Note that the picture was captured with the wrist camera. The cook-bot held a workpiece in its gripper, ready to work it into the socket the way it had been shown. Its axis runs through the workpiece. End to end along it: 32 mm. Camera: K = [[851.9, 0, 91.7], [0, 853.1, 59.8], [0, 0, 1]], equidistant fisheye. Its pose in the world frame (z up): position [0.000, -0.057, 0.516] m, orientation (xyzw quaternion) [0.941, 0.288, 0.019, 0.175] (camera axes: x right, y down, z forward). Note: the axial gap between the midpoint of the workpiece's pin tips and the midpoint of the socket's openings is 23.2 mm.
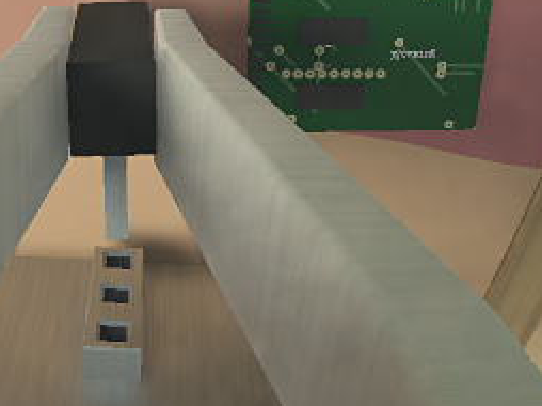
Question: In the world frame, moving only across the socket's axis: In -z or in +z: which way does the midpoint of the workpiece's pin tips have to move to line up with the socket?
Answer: -z

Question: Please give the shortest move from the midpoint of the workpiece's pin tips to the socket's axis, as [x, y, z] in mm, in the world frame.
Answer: [0.2, 0.1, -4.1]

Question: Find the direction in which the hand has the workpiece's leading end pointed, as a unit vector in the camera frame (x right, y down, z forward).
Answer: [0.04, 0.95, 0.30]

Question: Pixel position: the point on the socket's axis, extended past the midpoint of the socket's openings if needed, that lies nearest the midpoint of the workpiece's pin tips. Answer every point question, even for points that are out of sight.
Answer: (119, 190)

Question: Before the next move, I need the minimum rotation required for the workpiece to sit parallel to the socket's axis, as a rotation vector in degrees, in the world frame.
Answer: [2, 1, -3]

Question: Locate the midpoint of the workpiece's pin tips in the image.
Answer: (117, 201)

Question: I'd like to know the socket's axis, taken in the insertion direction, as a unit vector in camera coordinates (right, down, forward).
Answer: [-0.01, 0.94, 0.34]

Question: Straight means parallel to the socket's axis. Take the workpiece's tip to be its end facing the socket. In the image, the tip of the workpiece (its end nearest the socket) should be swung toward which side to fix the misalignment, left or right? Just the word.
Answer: left

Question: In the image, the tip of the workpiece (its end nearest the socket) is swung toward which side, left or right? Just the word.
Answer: right

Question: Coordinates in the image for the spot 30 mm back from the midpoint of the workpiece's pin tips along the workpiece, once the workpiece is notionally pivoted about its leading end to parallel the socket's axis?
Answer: (121, 41)

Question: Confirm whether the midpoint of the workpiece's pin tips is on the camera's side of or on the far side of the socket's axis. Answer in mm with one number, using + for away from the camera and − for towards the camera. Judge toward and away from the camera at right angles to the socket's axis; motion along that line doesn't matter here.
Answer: -4

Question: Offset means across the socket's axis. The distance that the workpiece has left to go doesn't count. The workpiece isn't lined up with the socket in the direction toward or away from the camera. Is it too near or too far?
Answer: Too near

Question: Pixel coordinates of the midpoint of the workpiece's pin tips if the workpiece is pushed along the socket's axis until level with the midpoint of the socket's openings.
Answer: (114, 305)

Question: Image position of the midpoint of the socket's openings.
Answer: (116, 293)
